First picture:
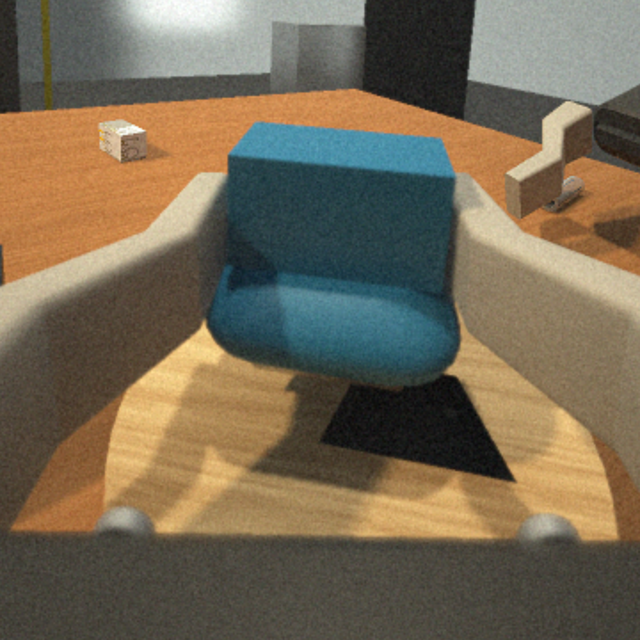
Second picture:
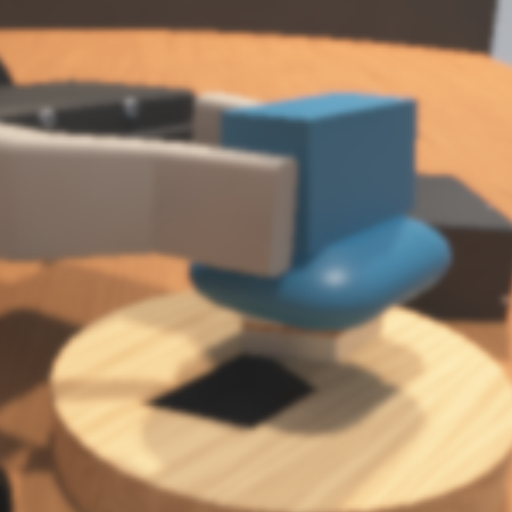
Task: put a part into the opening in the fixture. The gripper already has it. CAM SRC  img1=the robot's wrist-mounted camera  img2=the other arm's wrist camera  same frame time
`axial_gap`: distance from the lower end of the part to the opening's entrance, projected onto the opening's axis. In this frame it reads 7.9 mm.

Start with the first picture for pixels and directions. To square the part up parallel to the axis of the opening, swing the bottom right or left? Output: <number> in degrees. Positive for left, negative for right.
0

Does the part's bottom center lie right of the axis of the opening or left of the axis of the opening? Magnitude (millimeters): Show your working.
Bottom at (330, 344), opening at (411, 409)
Gap along the axis ≈ 7.9 mm
Pushed straight in, it lands at (328, 371)
Its miss has a component of 86.0 px left
Scale that way ≈ 4.04 px/mm
Offset = 86.0 / 4.04 = 21.3 mm
Final answer: left, 21.3 mm

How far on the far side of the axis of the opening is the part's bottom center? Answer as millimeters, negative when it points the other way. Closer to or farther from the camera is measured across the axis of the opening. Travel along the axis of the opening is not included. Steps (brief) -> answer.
The first picture: bottom at (330, 344), opening at (411, 409)
The second picture: bottom at (322, 339), opening at (243, 390)
Let g be the gap along the axis, d the offset away from the first picture's camera, and s the offset to the right in the first picture
s ≈ -21.3 mm
In the first picture it looks 8.2 mm out along the axis: 0.71 g + 0.7 d + 0.08 s = 8.2
In the second picture it looks 13.2 mm out along the axis: 0.88 g - 0.29 d - 0.37 s = 13.2
Solving: g = 8.0 mm, d = 6.0 mm
Final answer: 6.0

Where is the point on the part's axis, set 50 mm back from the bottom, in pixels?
(341, 168)

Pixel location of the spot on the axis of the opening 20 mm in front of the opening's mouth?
(418, 334)

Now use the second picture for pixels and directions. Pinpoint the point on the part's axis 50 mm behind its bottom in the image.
(326, 128)

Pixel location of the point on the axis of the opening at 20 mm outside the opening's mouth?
(248, 309)

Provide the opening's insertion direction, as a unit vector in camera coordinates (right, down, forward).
[-0.08, 0.87, 0.49]

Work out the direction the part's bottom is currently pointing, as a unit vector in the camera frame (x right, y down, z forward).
[-0.01, 0.89, 0.45]

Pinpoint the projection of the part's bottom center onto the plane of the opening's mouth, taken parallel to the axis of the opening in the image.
(319, 369)

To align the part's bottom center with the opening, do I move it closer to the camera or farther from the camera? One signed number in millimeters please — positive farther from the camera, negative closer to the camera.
-14.0

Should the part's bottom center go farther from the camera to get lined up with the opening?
no
